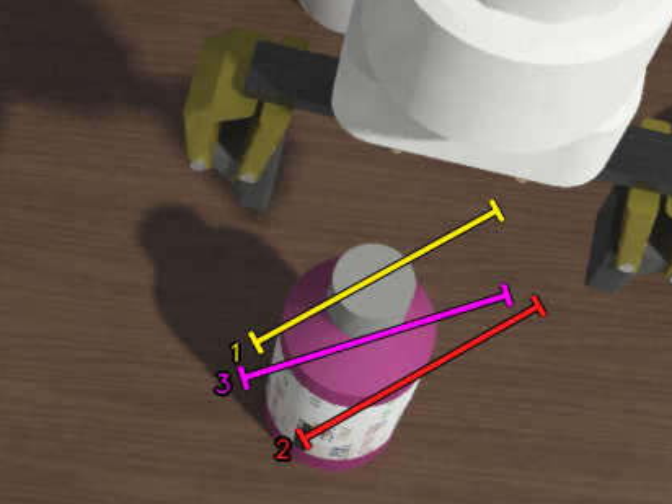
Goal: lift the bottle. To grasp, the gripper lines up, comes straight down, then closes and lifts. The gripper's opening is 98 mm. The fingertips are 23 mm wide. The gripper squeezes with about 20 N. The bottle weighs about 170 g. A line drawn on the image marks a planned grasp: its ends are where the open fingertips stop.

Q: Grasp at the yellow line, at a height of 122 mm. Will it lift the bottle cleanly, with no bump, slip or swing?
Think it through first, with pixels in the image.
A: Open fingertips: (255, 342) and (496, 210)
Way in: clear.
The fingers overlap it by 4 mm from their tips.
Width at the pads: 27 mm
Once gripped, the pads press on it head-on.
Weight: about 170 g
Center of mass: (347, 360), 2 mm horizontally from the middle of where it's gripped
The pads can hold that.
Answer: Yes.
